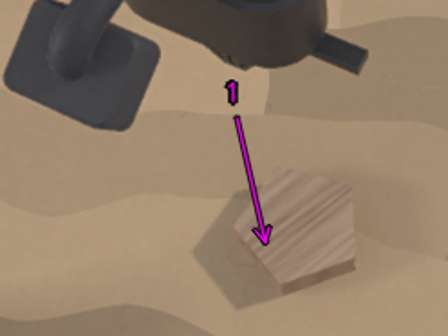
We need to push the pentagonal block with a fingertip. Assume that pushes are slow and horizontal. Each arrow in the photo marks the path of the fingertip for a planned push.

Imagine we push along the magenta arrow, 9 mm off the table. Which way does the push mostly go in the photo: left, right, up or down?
down

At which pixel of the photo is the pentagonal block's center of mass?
(300, 229)

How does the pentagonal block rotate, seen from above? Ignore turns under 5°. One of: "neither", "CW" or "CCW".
CCW
